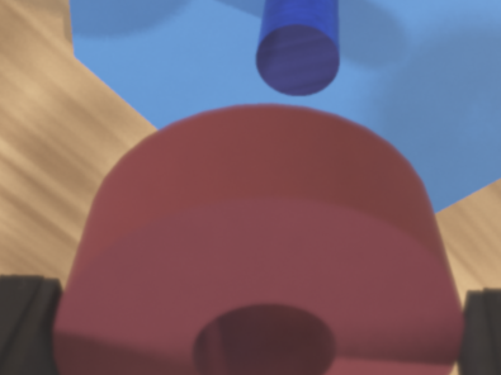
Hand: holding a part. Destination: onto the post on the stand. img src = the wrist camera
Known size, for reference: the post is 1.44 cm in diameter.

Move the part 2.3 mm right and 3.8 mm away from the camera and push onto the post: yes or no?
No. That move goes the wrong way. Tilt the part's tail end 4 degrees left and 2 degrees away from the camera, pivoting on its leading end. Move the part 2.3 mm right and 3.8 mm toward the camera. Then push it straight on.
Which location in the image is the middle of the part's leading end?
(265, 245)
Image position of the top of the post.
(297, 61)
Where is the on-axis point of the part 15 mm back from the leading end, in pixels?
(265, 343)
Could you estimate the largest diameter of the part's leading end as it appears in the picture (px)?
346 px
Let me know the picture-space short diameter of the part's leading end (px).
253 px
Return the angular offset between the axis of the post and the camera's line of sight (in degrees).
31 degrees
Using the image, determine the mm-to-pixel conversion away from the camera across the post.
5.0
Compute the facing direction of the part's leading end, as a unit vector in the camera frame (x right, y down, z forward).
[-0.10, -0.53, 0.84]
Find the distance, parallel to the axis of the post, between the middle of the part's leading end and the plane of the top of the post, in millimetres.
39.0 mm
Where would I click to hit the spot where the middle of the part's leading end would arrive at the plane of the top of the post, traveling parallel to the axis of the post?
(282, 79)
